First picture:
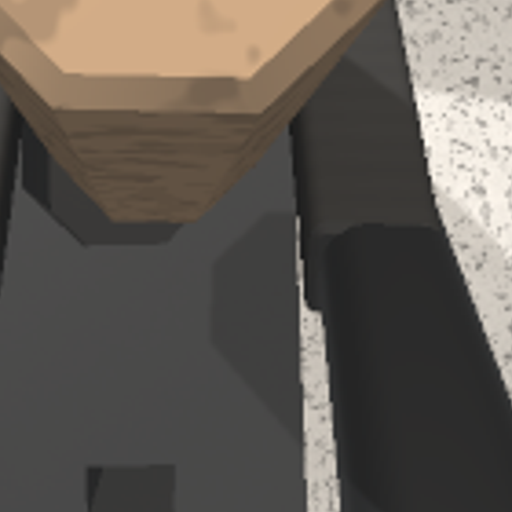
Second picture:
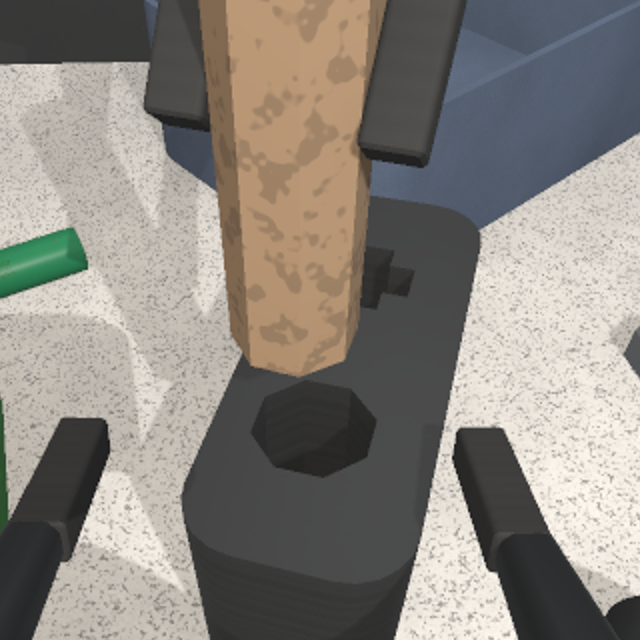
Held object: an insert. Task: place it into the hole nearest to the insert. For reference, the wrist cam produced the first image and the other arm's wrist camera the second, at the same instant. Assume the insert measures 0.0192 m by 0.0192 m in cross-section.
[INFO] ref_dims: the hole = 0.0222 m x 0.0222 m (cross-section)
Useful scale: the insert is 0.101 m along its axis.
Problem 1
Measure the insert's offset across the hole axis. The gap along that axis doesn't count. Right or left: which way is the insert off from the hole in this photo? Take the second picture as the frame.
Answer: It's off to the left.
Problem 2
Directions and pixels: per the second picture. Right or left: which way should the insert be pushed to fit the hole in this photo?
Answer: It should be pushed to the right.
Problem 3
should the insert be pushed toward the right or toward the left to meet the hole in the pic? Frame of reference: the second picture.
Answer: toward the right
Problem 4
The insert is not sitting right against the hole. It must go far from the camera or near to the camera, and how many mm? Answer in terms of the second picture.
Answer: Near to the camera, by 0.9 mm.
